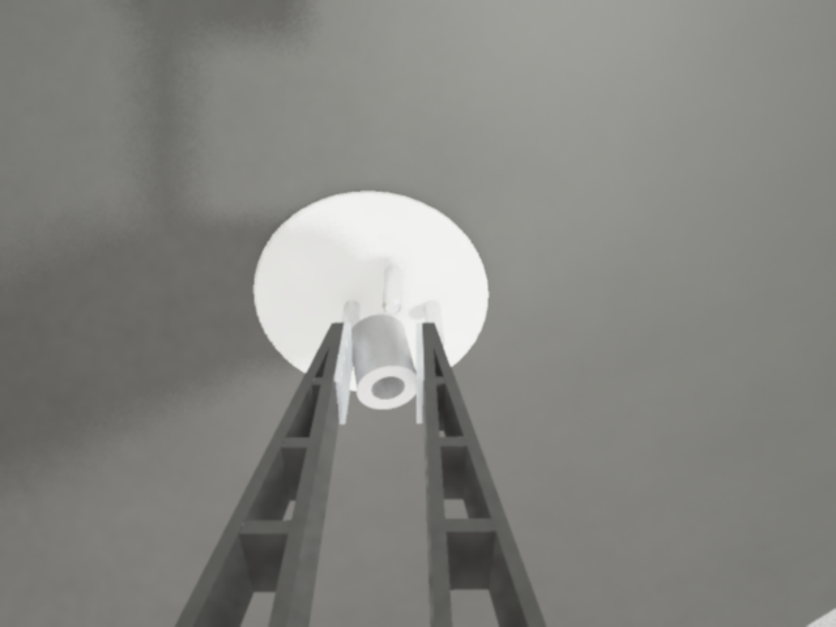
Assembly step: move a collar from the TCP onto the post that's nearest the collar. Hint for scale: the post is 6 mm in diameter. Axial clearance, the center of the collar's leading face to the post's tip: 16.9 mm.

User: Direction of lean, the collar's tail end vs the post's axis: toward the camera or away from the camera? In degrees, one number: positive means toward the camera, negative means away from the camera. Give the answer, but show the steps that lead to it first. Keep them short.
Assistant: Leading end at (377,335)
10 mm back along its center line: (382,360)
If it were straight, that would be at (375,357)
The difference has a component of 3.6 px away from the camera
At about 3.02 px/mm, that's 3.6 / 3.02 = 1.2 mm
Its tail end leans asin(1.2 / 10) = 7° that way, so its leading end points toward the camera
Final answer: -7

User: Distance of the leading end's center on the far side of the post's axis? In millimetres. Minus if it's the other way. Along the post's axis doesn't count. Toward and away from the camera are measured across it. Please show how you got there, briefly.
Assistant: Leading end at (377,335), post at (392,308)
Gap along the axis ≈ 16.9 mm
Pushed straight on, it lands at (379,302)
Its miss has a component of 5.1 px toward the camera
Scale that way ≈ 2.79 px/mm
Offset = 5.1 / 2.79 = 1.8 mm
Final answer: -1.8

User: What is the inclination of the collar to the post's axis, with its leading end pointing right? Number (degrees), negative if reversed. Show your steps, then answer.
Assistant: Leading end at (377,335)
10 mm back along its center line: (382,360)
If it were straight, that would be at (375,357)
The difference has a component of 6.8 px right
At about 3.82 px/mm, that's 6.8 / 3.82 = 1.8 mm
Its tail end leans asin(1.8 / 10) = 10° that way, so its leading end points left
Final answer: -10
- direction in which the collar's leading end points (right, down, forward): [-0.19, -0.64, 0.74]
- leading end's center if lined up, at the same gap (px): (391,341)
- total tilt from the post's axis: 12 deg
